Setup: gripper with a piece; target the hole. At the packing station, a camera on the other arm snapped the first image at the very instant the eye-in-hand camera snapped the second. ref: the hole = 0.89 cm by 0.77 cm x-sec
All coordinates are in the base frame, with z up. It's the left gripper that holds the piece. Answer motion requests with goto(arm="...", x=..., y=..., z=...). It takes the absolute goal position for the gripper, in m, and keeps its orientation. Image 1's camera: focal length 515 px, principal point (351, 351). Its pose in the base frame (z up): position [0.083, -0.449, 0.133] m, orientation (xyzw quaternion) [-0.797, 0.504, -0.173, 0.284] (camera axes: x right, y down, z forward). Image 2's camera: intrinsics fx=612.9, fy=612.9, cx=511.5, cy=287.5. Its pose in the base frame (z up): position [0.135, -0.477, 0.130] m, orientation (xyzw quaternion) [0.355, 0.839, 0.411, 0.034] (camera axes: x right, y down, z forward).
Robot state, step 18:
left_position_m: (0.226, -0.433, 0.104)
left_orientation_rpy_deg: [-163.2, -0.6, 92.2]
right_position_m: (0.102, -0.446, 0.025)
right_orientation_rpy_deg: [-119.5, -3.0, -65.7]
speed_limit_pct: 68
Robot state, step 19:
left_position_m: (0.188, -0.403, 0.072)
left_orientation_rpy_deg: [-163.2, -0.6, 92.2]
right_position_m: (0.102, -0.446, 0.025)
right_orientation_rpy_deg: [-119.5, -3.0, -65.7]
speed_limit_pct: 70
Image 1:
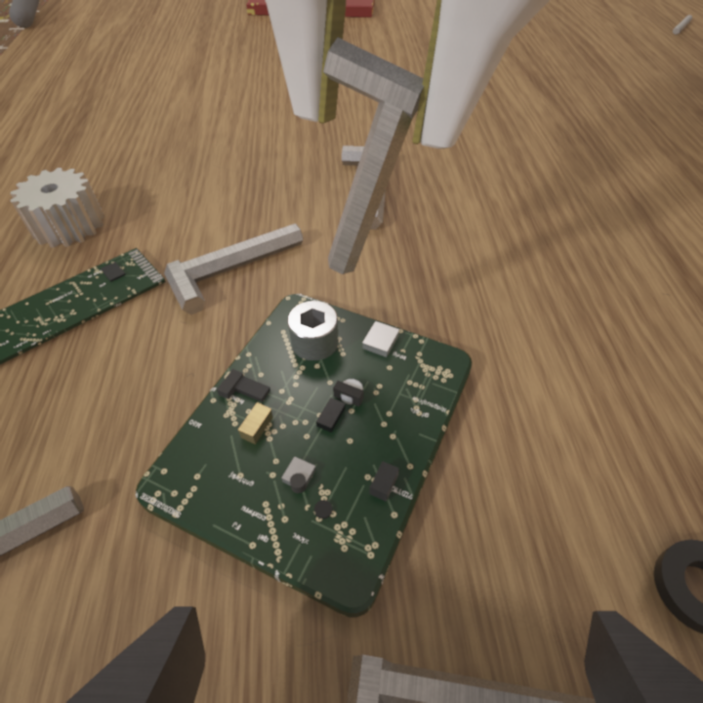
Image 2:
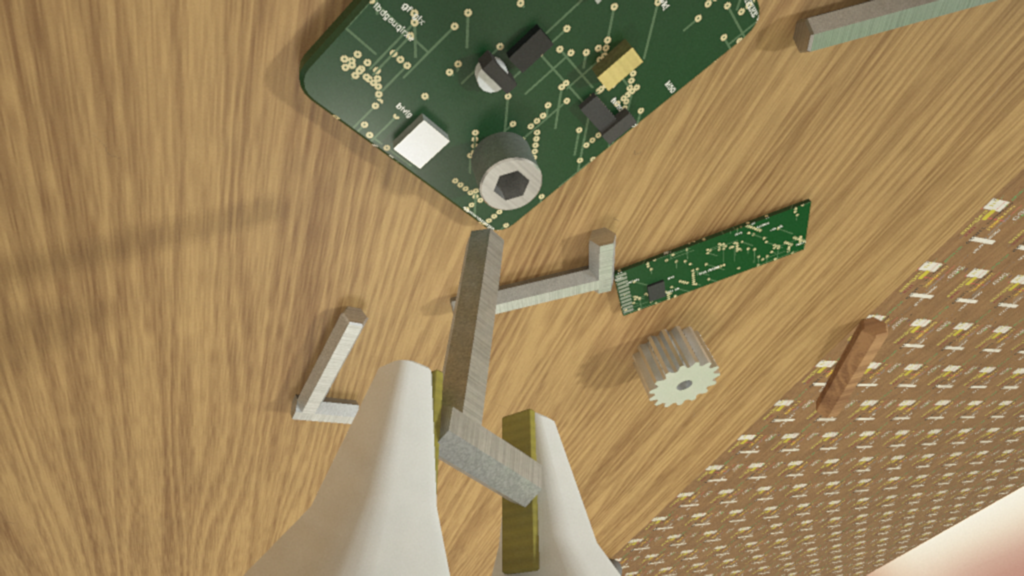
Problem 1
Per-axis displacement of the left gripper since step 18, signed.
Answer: (-0.038, 0.030, -0.032)
